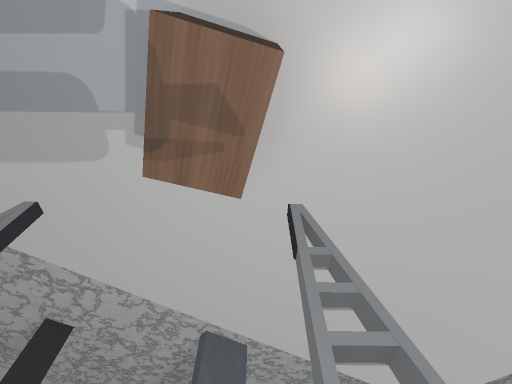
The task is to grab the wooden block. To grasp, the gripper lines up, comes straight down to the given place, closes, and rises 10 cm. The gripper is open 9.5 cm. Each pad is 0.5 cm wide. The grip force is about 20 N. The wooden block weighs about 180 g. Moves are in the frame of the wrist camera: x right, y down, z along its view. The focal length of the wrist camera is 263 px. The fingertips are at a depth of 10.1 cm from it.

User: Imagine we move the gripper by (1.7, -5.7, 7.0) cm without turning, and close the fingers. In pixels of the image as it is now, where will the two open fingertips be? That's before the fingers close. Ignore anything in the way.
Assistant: (155, 113) and (301, 114)

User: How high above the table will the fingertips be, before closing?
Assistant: 2.4 cm

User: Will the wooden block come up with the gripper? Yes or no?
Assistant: Yes
